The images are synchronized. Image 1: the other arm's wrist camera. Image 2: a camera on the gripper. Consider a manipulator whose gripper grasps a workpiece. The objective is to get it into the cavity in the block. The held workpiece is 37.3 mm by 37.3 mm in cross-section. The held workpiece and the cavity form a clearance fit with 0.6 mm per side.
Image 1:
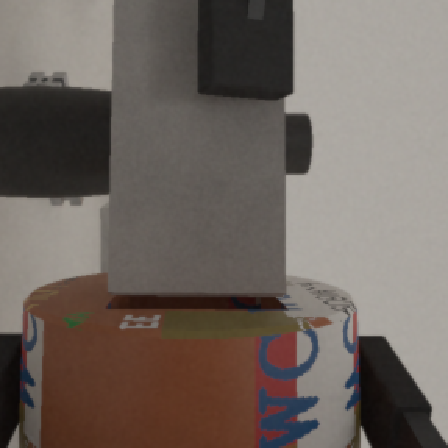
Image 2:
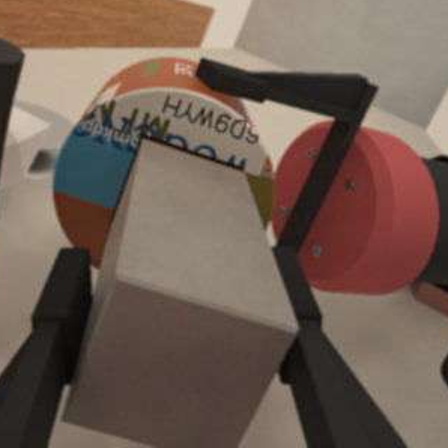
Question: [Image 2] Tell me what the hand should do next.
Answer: It's lined up and straight, so slide it straight in.
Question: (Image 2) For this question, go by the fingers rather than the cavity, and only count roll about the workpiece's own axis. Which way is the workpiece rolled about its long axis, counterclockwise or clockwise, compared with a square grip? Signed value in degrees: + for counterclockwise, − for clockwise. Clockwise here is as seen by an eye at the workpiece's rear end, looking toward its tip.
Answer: -19.8
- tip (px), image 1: (195, 280)
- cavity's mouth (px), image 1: (195, 292)
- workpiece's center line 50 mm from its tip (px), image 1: (197, 83)
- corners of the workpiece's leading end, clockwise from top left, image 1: (133, 269), (257, 270), (282, 296), (111, 295)
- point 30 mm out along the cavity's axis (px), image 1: (196, 172)
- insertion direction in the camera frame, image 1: [-0.01, 1.00, -0.08]
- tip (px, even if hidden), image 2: (175, 201)
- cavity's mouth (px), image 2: (175, 197)
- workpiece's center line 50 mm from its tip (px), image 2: (175, 302)
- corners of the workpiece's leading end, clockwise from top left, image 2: (144, 140), (241, 172), (205, 257), (112, 228)
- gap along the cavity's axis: 2.8 mm
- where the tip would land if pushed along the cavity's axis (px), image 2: (175, 197)
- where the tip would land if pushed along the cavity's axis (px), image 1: (195, 292)
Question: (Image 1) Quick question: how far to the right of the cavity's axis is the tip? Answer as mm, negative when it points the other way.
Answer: +0.1
